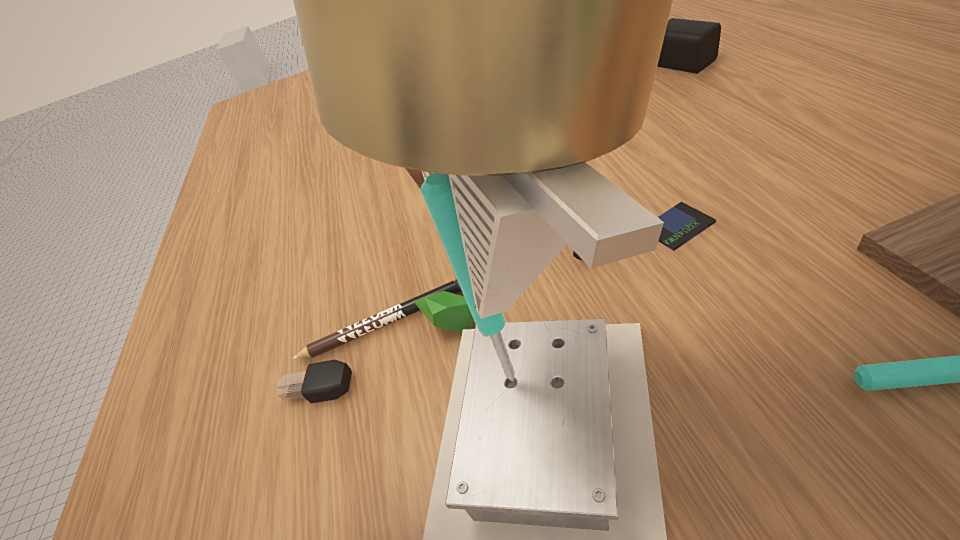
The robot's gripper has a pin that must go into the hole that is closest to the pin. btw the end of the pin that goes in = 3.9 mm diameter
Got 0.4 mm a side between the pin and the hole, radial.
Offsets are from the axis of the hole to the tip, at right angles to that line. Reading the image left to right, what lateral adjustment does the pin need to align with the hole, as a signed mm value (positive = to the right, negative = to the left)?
-1.0 mm

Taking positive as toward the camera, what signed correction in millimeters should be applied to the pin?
-1.7 mm

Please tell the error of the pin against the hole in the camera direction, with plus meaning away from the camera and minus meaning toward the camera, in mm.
-1.7 mm
